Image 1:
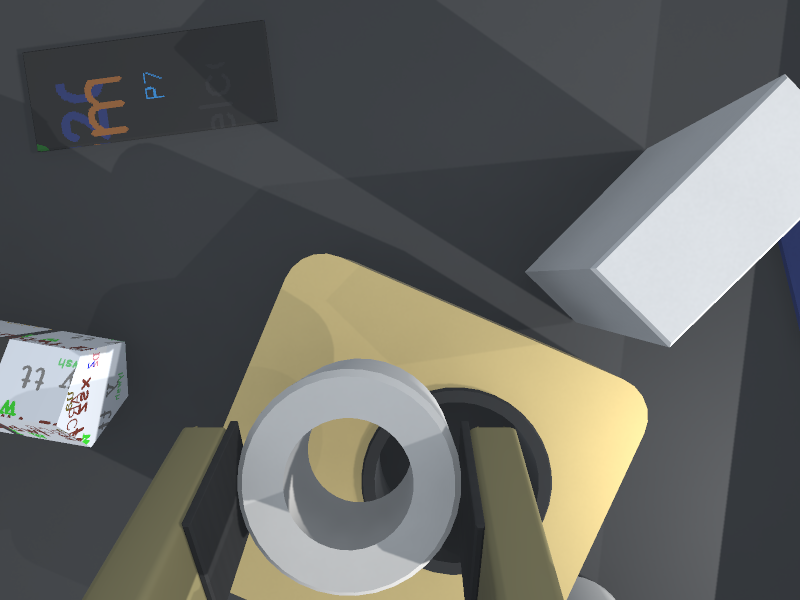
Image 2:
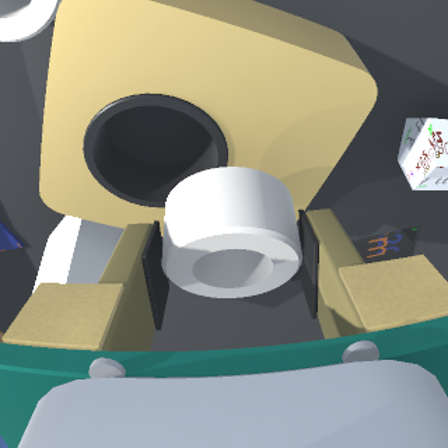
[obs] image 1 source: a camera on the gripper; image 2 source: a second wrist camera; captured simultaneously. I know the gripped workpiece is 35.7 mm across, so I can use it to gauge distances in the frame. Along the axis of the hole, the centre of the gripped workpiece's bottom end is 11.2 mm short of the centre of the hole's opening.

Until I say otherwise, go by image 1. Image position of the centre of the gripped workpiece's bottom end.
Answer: (359, 449)
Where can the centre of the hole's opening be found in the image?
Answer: (456, 483)
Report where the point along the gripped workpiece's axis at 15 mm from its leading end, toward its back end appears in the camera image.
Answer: (351, 474)
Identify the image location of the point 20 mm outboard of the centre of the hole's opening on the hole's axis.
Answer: (467, 531)
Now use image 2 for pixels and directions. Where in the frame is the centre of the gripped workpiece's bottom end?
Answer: (229, 210)
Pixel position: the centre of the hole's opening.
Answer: (154, 158)
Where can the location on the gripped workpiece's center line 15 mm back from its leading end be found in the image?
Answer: (231, 256)
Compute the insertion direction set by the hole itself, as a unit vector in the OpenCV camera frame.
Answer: [-0.04, -0.62, 0.79]
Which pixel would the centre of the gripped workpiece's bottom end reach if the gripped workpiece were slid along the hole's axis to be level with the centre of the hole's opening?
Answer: (227, 182)
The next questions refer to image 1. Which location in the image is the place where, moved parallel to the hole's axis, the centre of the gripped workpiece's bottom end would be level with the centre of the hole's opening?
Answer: (365, 431)
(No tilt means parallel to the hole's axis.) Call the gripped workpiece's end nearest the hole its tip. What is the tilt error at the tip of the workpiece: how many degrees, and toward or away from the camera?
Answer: 4° away from the camera
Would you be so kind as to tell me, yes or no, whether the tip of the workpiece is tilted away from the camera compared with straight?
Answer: Yes
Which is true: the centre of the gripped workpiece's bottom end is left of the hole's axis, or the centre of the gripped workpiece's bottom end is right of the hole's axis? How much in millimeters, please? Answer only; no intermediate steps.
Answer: left, 20.0 mm
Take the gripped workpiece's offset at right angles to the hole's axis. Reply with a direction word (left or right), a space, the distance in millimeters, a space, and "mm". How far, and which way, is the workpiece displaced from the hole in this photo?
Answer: left 20.0 mm
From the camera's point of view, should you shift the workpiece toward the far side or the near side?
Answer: The far side
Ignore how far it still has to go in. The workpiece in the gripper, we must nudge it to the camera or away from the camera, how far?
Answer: Away from the camera, 11.7 mm.
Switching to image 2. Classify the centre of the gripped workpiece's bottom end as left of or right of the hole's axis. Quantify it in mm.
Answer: right, 21.5 mm
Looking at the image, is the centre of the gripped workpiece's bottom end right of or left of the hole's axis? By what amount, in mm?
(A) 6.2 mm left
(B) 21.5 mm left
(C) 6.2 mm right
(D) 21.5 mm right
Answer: D
